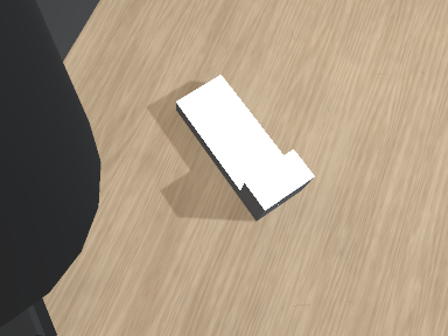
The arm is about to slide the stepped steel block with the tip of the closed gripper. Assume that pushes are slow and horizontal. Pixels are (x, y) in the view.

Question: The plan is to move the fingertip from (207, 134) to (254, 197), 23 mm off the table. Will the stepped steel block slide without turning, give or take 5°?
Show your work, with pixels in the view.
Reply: In the view, it goes mostly down.
The center of mass is at (246, 154). Projected to the push's height, it's at (248, 148).
The push's line passes left of the center of mass.
Pushing down, left of the center of mass, turns it counterclockwise.
Answer: No.
